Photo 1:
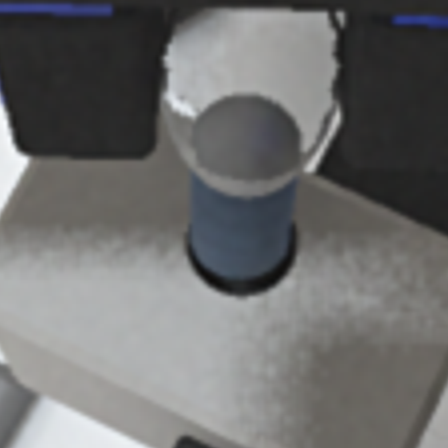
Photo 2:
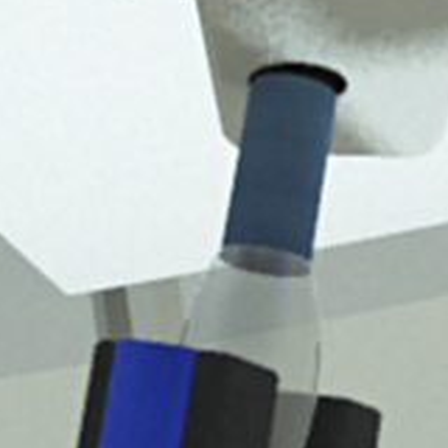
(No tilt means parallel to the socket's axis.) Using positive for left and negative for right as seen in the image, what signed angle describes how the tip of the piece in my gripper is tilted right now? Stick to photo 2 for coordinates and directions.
-6.8°
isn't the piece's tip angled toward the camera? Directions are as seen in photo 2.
yes
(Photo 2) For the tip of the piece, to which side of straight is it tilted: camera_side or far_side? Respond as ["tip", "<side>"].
["tip", "camera_side"]
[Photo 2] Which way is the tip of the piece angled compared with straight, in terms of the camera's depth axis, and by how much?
Toward the camera, 2.6°
